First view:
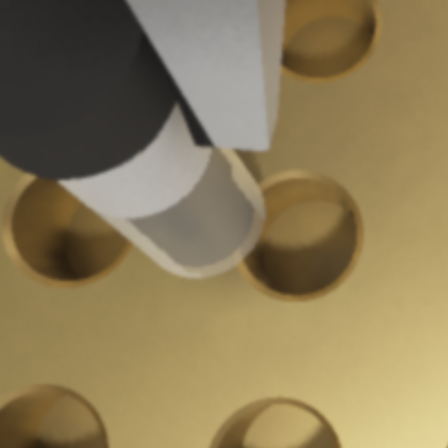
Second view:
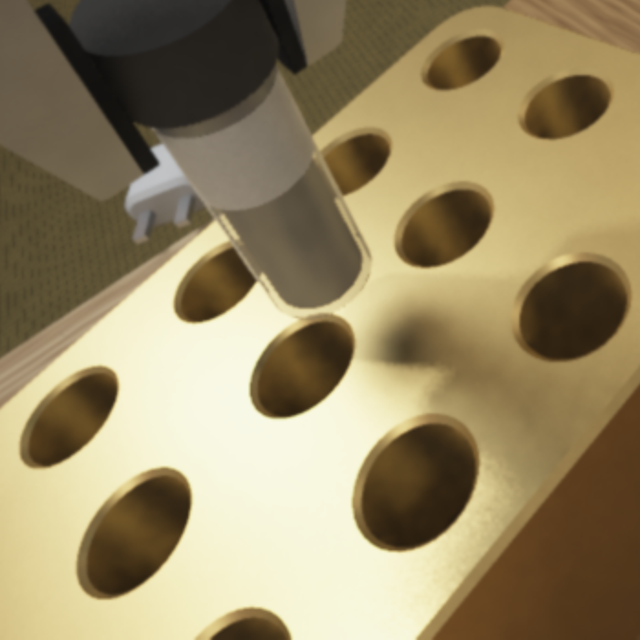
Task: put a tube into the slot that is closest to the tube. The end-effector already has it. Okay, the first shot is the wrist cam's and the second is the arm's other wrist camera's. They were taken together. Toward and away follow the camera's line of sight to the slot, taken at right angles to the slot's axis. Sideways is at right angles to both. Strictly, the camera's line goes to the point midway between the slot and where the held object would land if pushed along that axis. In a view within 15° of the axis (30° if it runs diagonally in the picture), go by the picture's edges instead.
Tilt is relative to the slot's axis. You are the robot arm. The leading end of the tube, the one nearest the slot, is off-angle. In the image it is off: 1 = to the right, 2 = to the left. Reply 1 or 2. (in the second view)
2
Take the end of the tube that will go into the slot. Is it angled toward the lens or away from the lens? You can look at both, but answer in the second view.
Away from the lens
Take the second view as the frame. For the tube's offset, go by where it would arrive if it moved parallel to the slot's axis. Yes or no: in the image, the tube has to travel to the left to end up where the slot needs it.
Yes
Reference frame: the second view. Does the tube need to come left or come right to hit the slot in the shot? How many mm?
Left, 11.5 mm
